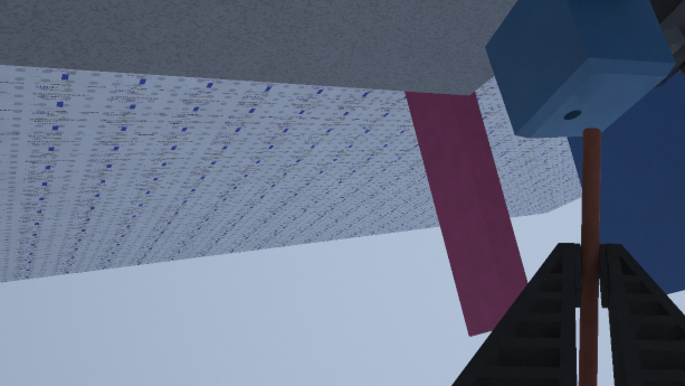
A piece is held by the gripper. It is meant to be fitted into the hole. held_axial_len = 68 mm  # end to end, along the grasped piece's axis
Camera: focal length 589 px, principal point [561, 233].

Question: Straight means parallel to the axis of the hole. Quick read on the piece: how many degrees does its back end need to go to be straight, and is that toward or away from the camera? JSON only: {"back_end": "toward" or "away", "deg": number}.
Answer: {"back_end": "toward", "deg": 4.5}
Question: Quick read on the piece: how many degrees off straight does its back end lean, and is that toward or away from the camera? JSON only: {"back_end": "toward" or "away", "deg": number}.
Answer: {"back_end": "away", "deg": 4.5}
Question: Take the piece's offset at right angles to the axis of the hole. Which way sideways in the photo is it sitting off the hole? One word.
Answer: right
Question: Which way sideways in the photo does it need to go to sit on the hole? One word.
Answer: left
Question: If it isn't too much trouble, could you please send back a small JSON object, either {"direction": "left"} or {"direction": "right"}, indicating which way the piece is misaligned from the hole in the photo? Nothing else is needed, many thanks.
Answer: {"direction": "right"}
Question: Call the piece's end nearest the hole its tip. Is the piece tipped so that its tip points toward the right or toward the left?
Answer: Its tip points toward the right.
